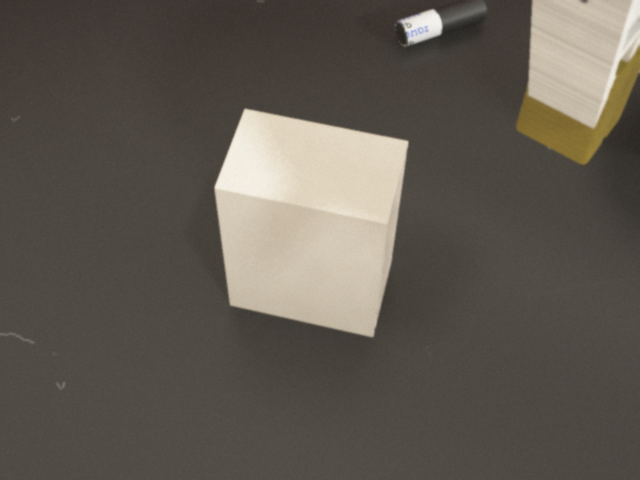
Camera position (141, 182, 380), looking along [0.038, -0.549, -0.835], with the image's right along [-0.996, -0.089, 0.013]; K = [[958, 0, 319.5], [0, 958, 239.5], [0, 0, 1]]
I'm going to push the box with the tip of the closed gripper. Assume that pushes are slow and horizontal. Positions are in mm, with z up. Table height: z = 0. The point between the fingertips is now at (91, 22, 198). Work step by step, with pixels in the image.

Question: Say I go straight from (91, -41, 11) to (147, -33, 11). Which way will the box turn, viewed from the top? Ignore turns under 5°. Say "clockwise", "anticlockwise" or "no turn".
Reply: Center of mass: (312, 229)
Path: (463, 288) to (338, 293)
Looking along the push, its line passes 12 mm left of the center of mass.
Pushing on the left turns it clockwise.
Answer: clockwise
